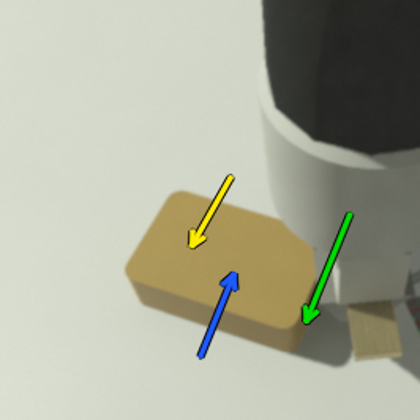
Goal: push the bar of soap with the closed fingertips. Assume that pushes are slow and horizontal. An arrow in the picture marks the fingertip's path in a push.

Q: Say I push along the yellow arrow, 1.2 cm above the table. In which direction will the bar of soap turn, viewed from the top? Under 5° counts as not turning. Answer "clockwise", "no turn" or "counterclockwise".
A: counterclockwise
